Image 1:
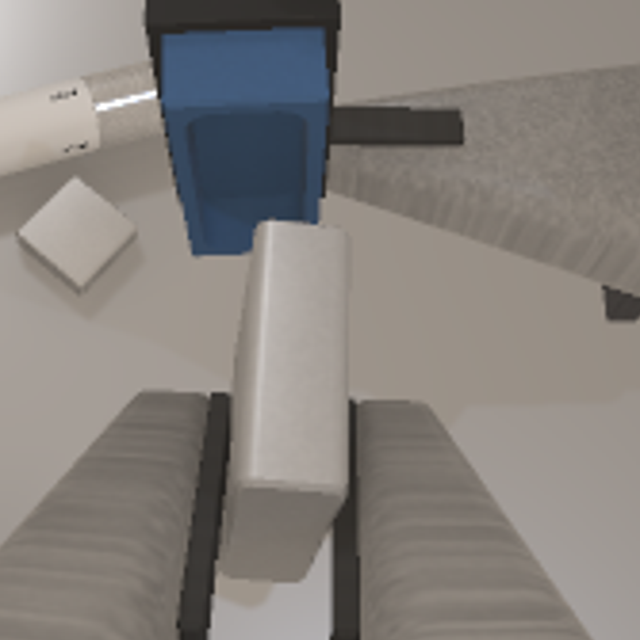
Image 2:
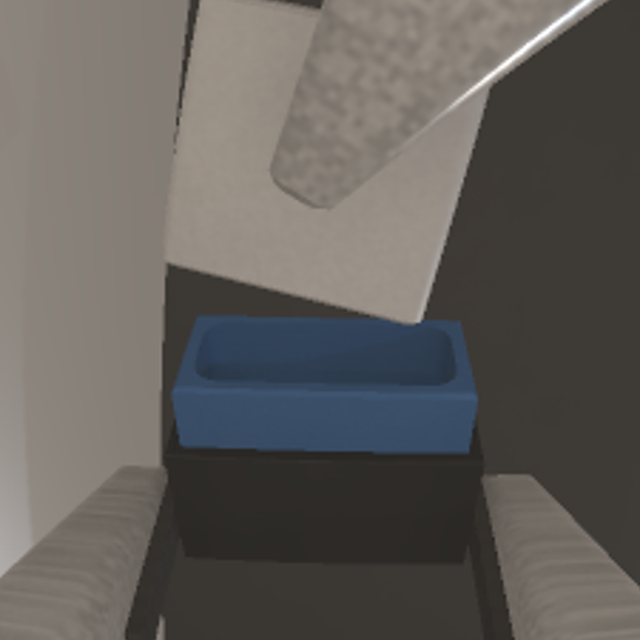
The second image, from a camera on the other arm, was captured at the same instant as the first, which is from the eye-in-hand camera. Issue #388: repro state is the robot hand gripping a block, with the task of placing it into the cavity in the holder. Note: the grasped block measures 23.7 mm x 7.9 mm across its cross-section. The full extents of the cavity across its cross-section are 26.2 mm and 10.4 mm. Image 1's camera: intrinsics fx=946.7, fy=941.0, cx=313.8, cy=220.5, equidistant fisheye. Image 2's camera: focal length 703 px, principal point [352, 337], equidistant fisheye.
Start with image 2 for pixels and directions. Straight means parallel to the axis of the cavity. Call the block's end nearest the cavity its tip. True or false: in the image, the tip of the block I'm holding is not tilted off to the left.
False

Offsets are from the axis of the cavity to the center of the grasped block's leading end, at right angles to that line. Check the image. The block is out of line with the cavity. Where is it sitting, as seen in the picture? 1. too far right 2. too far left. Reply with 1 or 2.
2

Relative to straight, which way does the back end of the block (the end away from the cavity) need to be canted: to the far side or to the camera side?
Camera side

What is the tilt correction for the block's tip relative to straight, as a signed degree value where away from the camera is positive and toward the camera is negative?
+5°

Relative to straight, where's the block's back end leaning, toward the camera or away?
It's leaning away from the camera.

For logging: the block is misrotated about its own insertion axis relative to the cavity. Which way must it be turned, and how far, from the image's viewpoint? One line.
counterclockwise 7 degrees

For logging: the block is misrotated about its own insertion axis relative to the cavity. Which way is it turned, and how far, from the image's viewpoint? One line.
clockwise 7 degrees

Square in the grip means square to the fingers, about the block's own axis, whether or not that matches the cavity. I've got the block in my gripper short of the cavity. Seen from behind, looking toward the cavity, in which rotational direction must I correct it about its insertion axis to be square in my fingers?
Counter-clockwise

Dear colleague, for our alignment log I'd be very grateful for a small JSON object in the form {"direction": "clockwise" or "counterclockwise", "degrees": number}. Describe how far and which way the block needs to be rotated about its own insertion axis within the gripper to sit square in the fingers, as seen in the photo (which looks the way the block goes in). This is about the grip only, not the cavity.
{"direction": "counterclockwise", "degrees": 7}

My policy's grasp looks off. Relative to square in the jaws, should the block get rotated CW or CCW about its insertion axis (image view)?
CCW

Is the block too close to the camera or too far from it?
Too close

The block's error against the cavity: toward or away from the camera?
Toward
